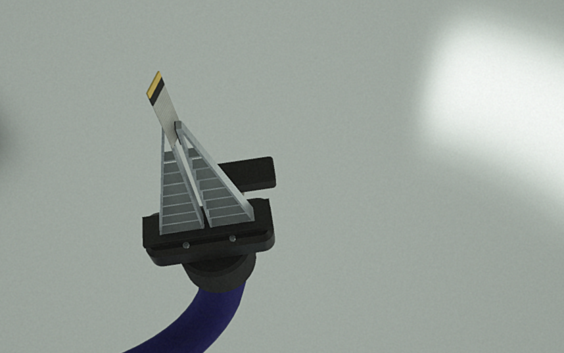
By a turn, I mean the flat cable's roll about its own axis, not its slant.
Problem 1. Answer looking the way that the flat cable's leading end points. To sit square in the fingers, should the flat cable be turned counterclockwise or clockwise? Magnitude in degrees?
Clockwise, 26°
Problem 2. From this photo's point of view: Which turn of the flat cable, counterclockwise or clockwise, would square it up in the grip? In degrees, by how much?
Counterclockwise, 26°
